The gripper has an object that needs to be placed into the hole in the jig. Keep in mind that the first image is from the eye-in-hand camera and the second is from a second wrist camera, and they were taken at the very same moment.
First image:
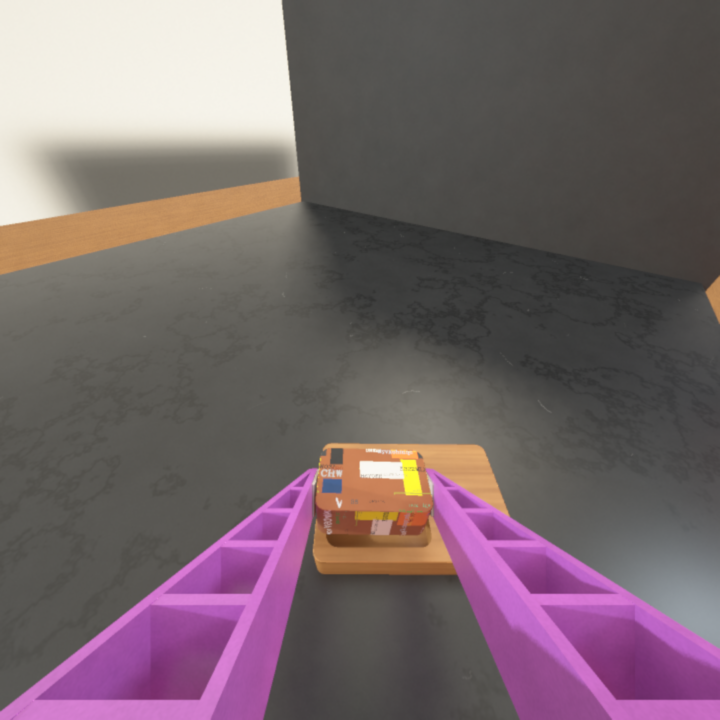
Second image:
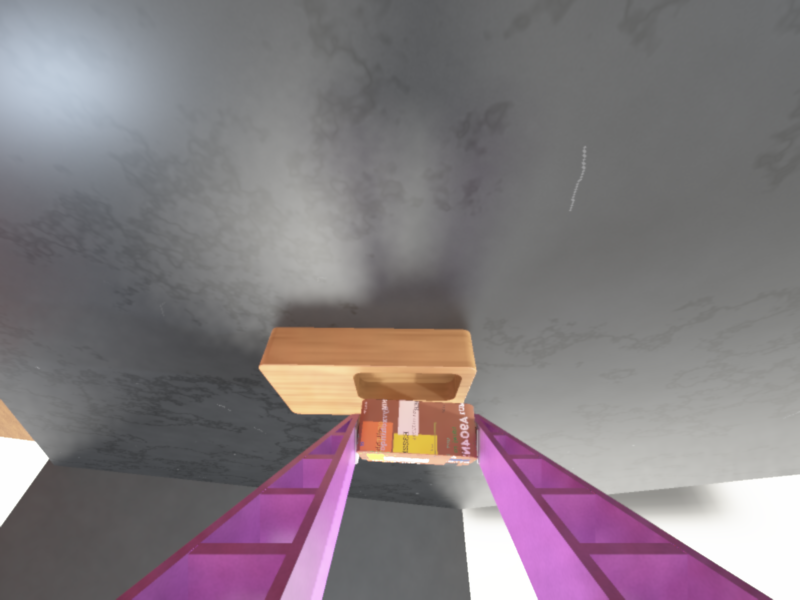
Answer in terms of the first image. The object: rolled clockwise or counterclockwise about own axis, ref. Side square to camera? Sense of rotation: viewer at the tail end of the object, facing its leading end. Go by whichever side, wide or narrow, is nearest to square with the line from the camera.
Counterclockwise
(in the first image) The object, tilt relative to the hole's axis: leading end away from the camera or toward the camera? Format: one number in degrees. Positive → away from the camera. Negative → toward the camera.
-6
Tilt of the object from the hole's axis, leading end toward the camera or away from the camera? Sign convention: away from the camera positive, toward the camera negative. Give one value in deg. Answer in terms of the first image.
-6
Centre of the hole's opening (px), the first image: (377, 511)
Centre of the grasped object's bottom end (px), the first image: (369, 501)
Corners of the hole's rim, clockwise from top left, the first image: (329, 480), (421, 480), (433, 547), (324, 547)
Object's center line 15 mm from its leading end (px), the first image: (371, 487)
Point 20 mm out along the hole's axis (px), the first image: (379, 496)
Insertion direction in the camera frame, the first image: [-0.02, 0.76, 0.65]
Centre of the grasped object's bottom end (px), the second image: (416, 410)
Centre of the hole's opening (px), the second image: (406, 387)
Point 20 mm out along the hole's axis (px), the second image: (406, 422)
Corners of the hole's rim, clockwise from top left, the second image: (351, 372), (463, 373), (454, 401), (358, 399)
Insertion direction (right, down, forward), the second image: [0.02, -0.76, 0.65]
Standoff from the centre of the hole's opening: 13 mm
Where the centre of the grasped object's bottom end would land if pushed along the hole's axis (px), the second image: (415, 388)
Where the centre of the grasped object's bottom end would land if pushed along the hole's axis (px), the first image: (368, 510)
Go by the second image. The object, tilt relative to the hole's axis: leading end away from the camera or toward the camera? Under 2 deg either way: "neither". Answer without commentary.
Toward
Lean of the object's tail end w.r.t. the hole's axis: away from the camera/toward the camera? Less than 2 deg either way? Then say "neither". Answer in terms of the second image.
Away
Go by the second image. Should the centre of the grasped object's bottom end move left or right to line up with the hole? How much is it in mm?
5 mm left
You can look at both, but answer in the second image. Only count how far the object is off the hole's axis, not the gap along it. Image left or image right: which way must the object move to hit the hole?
Image left
